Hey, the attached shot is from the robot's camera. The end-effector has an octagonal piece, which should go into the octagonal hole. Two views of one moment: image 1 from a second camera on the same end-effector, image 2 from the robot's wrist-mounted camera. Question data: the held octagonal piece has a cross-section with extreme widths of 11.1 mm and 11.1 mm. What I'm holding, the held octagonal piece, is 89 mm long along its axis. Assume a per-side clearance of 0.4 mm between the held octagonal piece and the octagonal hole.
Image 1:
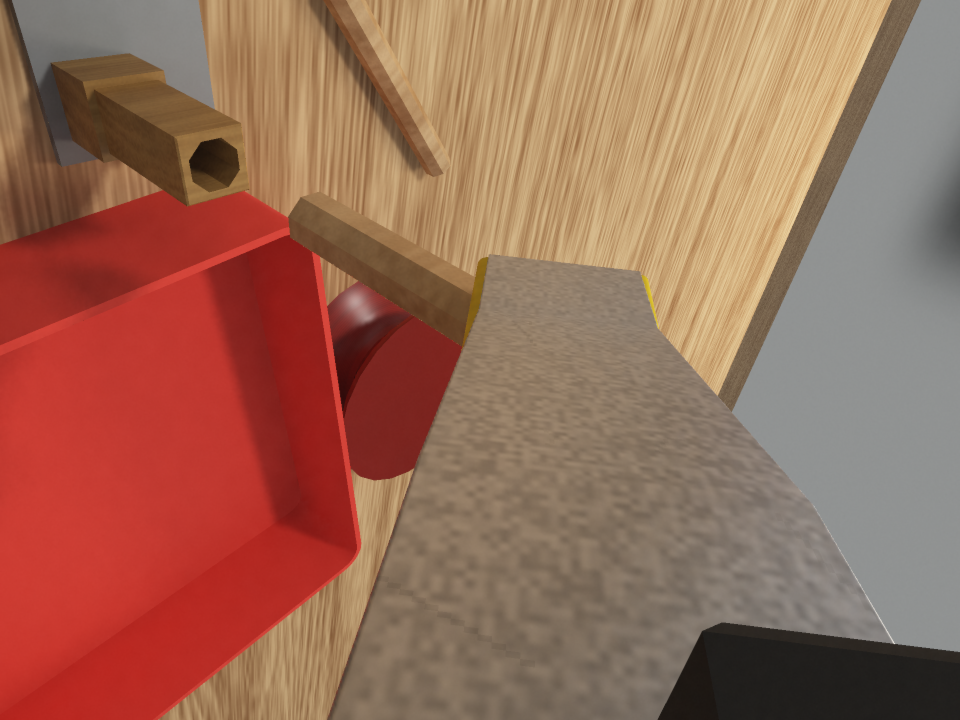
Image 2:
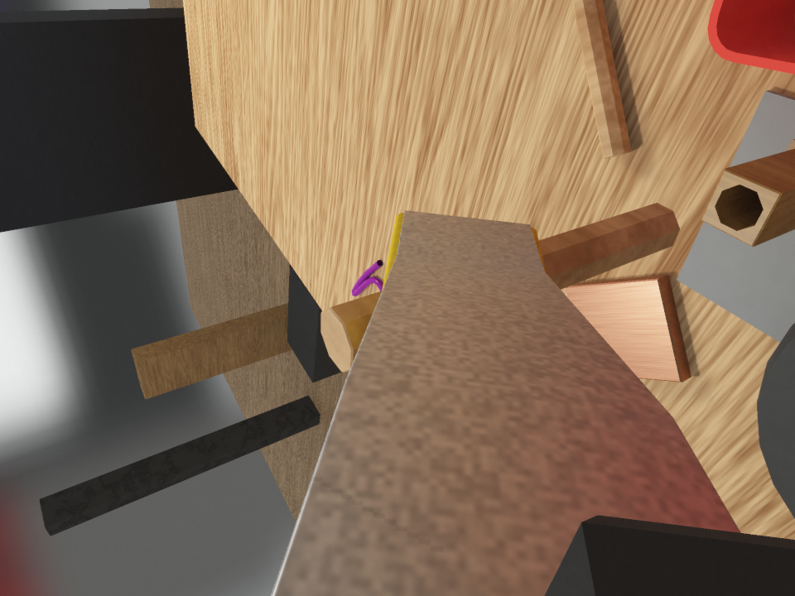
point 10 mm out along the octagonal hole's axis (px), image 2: (717, 215)
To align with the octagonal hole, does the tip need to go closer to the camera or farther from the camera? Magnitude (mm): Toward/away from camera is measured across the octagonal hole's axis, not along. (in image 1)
2.2 mm closer
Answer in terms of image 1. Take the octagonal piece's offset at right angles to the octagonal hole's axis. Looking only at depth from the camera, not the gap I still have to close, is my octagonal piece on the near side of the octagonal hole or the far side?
It's on the far side.
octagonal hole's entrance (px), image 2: (738, 207)
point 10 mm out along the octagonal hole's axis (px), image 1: (239, 179)
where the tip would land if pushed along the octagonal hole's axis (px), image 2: (732, 201)
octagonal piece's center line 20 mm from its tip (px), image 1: (374, 256)
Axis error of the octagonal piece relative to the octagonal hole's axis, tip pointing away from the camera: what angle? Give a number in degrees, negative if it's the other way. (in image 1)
1
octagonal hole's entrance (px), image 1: (215, 165)
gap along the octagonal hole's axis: 33.3 mm
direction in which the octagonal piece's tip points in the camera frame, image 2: [0.83, -0.28, 0.48]
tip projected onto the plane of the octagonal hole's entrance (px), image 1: (224, 167)
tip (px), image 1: (311, 219)
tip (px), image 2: (657, 226)
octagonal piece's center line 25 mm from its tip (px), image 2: (589, 251)
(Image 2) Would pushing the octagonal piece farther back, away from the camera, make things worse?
Yes
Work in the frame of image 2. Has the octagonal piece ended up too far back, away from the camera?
Yes
